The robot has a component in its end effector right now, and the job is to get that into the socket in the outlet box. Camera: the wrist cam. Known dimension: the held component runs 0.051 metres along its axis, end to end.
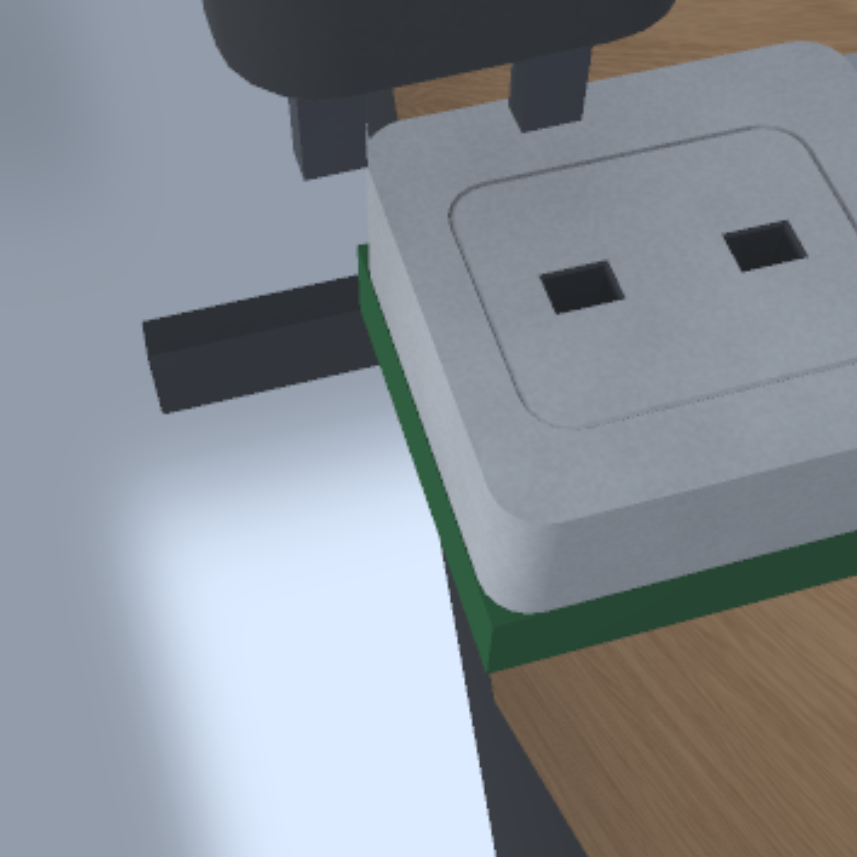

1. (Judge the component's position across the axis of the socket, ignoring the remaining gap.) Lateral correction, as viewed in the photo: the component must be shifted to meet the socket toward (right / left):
Right

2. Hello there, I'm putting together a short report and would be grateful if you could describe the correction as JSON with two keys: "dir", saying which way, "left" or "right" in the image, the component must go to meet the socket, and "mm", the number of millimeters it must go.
{"dir": "right", "mm": 26}

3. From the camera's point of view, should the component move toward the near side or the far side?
Toward the far side.

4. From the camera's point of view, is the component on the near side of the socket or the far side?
The near side.
